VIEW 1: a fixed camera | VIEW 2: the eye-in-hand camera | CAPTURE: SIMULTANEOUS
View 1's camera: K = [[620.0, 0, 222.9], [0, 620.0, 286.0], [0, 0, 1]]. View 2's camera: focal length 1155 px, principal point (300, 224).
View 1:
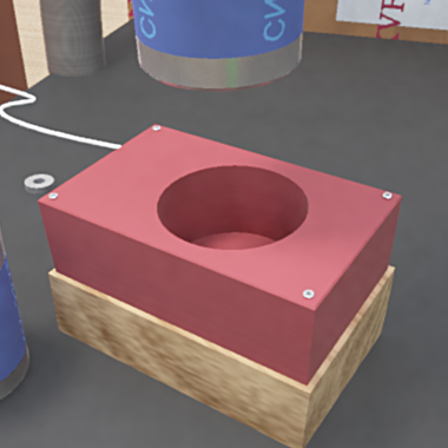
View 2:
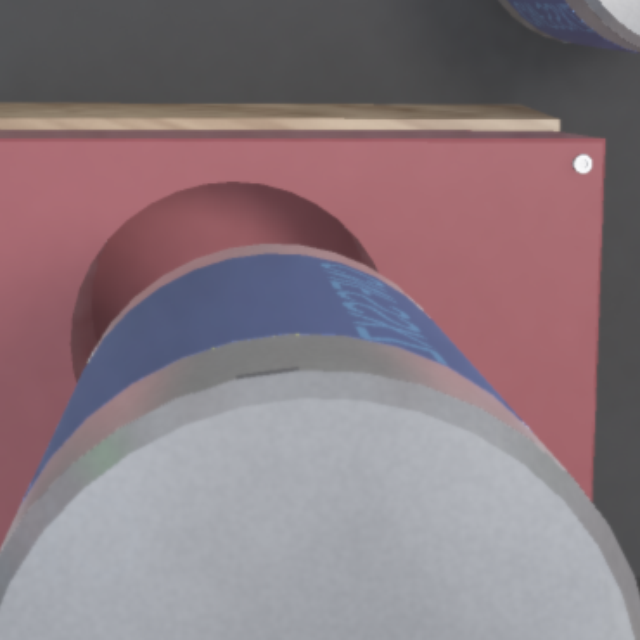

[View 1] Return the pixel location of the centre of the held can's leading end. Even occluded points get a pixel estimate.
(220, 59)
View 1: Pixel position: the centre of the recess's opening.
(232, 203)
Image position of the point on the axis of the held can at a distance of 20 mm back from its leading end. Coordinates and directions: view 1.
(218, 8)
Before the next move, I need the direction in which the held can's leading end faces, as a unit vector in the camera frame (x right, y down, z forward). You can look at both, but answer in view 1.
[0.02, 0.76, 0.65]
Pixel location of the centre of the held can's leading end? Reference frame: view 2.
(272, 437)
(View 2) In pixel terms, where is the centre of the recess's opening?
(233, 342)
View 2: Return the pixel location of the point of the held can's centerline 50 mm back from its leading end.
(290, 563)
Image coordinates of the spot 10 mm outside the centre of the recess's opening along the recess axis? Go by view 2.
(234, 353)
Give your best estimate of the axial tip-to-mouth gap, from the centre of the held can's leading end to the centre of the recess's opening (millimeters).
66.9 mm
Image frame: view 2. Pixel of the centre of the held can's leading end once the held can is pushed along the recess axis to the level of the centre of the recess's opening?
(258, 345)
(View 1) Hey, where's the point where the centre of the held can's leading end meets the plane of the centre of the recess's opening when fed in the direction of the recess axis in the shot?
(223, 199)
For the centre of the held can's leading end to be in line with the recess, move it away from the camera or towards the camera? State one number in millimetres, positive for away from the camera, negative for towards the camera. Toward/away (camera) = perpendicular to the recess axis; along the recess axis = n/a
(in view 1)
-3.6
